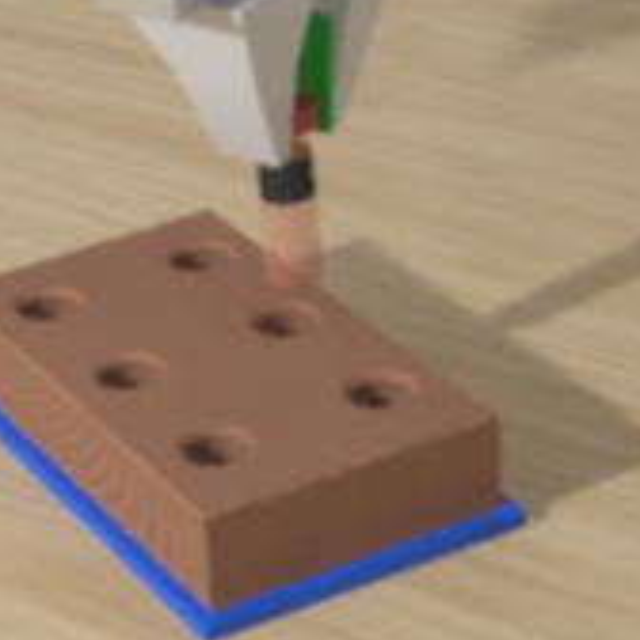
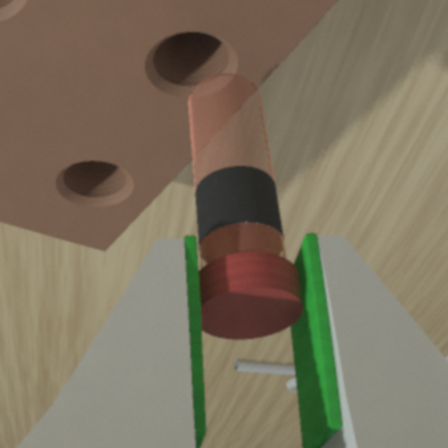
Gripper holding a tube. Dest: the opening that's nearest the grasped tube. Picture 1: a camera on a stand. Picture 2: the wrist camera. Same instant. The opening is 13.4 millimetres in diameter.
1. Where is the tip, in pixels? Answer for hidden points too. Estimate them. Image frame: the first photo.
(295, 277)

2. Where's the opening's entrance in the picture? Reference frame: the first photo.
(286, 318)

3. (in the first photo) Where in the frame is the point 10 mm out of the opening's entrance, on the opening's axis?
(283, 278)

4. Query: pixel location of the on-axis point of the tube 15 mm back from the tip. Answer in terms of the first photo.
(289, 215)

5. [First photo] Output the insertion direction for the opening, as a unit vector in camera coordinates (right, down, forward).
[0.10, 0.83, 0.55]

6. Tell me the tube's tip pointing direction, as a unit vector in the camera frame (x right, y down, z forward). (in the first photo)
[0.13, 0.84, 0.52]

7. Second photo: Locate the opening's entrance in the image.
(191, 65)

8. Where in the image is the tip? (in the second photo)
(223, 97)

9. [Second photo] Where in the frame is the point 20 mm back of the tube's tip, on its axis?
(235, 191)

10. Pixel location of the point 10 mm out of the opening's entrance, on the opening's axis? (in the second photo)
(194, 108)

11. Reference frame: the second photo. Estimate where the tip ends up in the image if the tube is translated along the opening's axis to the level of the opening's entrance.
(220, 65)

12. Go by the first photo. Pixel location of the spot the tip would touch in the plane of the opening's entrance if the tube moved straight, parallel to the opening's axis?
(297, 309)

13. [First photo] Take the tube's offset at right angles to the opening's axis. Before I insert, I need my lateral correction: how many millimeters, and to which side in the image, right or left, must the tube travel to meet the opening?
2.6 mm, left

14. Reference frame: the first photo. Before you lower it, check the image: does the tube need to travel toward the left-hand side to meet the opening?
Yes

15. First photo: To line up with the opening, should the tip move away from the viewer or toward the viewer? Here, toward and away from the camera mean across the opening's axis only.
Toward

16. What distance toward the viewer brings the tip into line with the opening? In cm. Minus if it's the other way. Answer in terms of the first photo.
+0.43

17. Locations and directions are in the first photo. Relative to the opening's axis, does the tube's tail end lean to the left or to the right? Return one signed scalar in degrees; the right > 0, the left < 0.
-1.5

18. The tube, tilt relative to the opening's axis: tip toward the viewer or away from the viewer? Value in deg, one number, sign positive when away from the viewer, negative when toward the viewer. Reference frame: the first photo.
-1.4

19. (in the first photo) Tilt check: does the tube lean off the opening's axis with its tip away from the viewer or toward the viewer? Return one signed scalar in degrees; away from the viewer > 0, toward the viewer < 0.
-1.4

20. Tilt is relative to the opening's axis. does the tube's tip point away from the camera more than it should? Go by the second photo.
yes

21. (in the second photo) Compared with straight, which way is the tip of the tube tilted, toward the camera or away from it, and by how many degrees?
Away from the camera, 1.9°
